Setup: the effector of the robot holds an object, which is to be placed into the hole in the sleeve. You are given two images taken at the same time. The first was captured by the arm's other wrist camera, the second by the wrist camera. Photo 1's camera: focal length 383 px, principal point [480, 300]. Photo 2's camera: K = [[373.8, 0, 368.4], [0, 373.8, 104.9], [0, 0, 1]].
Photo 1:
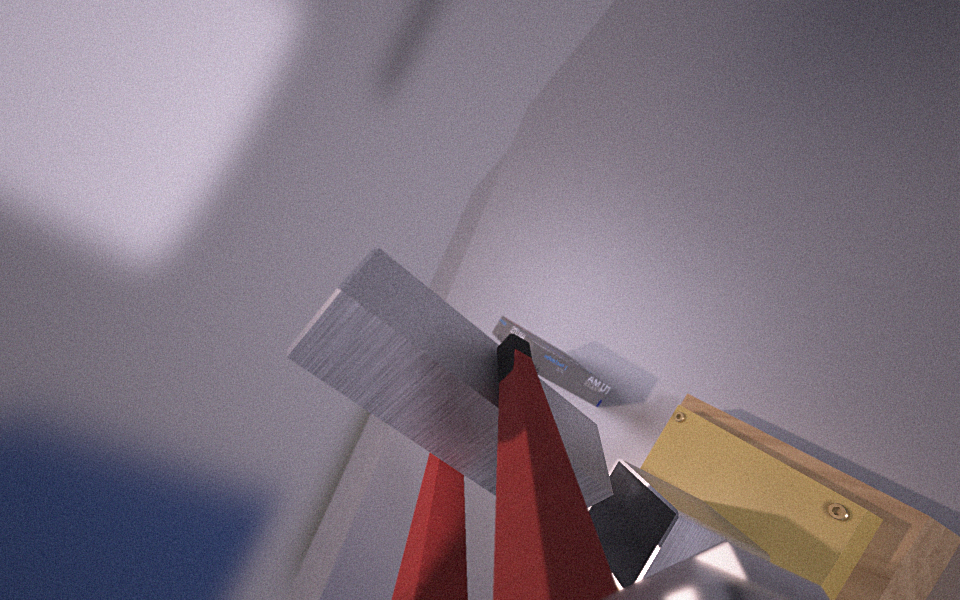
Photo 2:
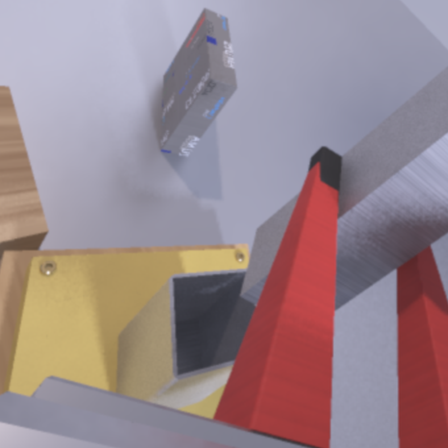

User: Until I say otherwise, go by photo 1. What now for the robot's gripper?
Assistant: Tilt the object's rear end 9° down in the image, pivoting on its tip. Twist it 27° counterclockwise, as seen from its rear end. Move the object 7.1 mm down in the image and 2.9 mm farther from the camera. Then push it straight in.
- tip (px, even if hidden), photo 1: [574, 476]
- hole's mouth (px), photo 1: [622, 520]
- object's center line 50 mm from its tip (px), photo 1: [466, 396]
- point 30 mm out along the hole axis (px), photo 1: [561, 494]
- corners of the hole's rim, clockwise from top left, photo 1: [618, 460], [676, 514], [627, 594], [579, 526]
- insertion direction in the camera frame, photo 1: [0.82, 0.49, 0.31]
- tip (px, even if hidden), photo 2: [278, 278]
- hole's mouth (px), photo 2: [218, 315]
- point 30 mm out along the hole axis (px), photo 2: [260, 279]
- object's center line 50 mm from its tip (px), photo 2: [381, 199]
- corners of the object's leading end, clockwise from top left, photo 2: [256, 234], [307, 264], [302, 327], [241, 296]
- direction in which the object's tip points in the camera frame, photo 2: [-0.72, 0.63, 0.28]
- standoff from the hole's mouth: 29.4 mm
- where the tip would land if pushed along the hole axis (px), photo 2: [237, 313]
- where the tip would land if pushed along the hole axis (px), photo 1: [633, 503]
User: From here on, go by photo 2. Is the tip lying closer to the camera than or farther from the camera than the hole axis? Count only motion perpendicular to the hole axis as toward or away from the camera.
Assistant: farther
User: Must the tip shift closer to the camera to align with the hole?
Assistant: yes
